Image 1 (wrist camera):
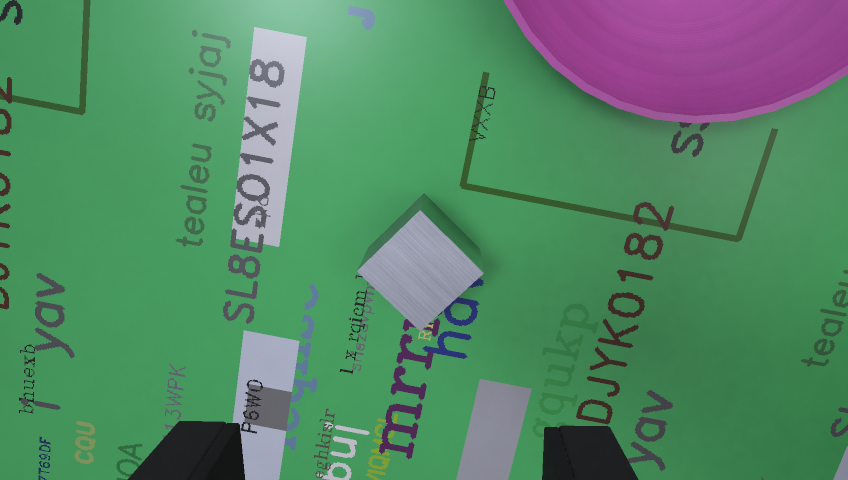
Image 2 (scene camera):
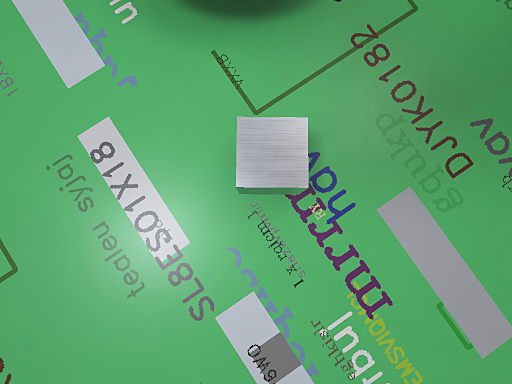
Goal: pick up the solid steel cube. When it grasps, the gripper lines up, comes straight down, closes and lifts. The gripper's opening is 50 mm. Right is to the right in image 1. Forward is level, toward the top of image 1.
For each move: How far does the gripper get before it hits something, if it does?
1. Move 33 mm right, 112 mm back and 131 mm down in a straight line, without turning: All the way
